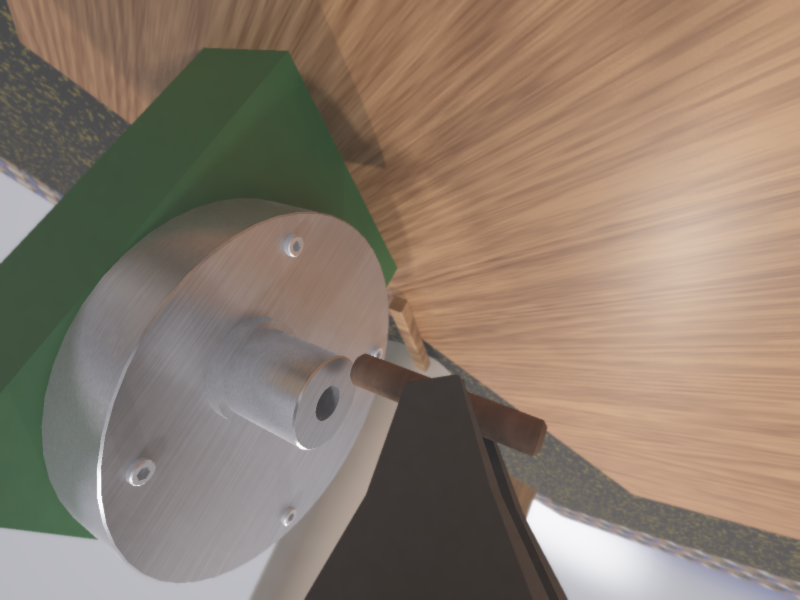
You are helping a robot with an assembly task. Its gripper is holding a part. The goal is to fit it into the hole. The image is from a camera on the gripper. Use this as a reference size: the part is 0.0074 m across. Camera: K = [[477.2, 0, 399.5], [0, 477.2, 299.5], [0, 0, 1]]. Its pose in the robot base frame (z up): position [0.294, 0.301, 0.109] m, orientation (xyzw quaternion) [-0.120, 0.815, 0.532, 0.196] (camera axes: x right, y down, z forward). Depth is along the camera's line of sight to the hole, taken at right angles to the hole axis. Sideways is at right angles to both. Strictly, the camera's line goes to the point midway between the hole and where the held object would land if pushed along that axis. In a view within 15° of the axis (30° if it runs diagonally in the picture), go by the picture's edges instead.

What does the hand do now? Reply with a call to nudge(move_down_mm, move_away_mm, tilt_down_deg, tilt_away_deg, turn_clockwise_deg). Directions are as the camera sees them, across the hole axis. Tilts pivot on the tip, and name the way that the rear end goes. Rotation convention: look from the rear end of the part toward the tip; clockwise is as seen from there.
nudge(9.4, -0.8, 1, -10, 0)

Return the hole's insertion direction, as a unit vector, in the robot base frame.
[0.95, 0.30, 0.00]

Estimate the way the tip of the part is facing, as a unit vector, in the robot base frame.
[0.99, 0.14, 0.06]

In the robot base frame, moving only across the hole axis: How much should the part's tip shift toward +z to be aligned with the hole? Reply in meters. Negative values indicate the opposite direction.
0.009

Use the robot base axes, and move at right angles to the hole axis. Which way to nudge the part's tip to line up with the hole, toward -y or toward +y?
+y
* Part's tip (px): [356, 367]
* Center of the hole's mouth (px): [327, 403]
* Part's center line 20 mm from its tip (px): [440, 400]
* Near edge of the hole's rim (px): [318, 399]
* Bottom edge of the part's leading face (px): [351, 379]
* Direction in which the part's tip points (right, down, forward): [-0.91, -0.30, 0.30]
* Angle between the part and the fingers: 67 deg
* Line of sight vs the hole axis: 59 deg
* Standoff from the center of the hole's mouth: 0.002 m
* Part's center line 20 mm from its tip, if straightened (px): [435, 400]
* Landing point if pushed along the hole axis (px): [347, 364]
